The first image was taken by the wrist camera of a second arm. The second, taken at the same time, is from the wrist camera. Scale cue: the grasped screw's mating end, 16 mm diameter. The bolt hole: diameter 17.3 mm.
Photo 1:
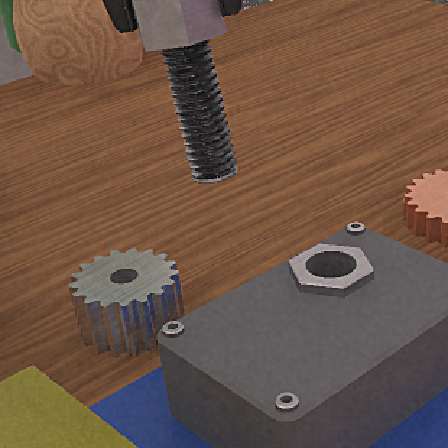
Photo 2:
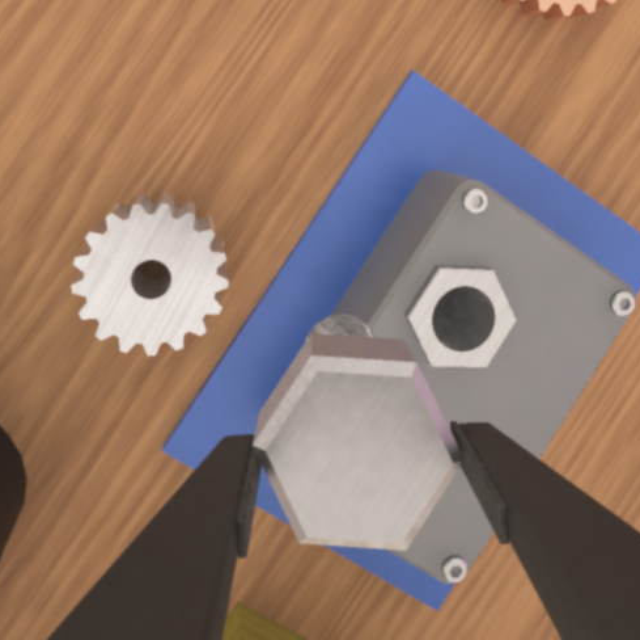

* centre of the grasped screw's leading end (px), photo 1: (215, 175)
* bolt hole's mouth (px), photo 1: (330, 264)
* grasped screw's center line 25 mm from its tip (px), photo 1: (198, 99)
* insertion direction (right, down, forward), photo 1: [0.04, 0.79, 0.61]
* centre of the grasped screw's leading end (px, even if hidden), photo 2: (340, 350)
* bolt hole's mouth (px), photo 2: (463, 318)
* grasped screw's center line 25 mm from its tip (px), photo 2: (346, 383)
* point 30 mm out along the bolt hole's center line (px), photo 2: (512, 358)
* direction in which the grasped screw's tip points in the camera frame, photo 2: [0.00, 0.05, 1.00]
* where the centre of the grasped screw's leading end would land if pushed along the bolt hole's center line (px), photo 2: (318, 312)
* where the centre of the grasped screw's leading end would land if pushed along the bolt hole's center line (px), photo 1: (224, 251)
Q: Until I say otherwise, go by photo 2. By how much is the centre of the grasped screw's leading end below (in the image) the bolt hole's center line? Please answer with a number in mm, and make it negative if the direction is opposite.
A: -3.4
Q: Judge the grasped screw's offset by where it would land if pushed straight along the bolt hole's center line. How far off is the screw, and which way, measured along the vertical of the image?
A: 3.4 mm toward the top
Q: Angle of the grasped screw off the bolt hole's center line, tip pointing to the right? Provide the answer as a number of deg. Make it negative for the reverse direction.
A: 9
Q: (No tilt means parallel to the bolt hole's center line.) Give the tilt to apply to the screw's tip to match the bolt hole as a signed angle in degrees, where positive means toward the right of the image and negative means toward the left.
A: -9°
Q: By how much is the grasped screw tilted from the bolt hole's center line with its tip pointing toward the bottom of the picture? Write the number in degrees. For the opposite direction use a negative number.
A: 5
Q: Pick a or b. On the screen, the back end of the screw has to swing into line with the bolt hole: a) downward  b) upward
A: a
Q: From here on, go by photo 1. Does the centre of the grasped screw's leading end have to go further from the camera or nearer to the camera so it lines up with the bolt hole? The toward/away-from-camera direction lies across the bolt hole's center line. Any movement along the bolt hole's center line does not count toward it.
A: nearer
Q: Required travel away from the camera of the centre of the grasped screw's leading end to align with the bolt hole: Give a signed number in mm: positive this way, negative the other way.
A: -12.9
